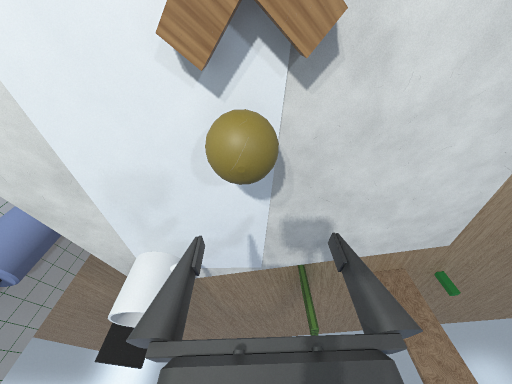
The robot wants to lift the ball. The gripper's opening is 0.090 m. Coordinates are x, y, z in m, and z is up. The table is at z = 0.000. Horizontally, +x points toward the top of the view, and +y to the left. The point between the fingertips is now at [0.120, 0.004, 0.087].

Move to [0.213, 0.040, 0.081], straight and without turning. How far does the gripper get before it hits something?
All the way

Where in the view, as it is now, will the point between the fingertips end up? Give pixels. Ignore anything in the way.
[187, 96]
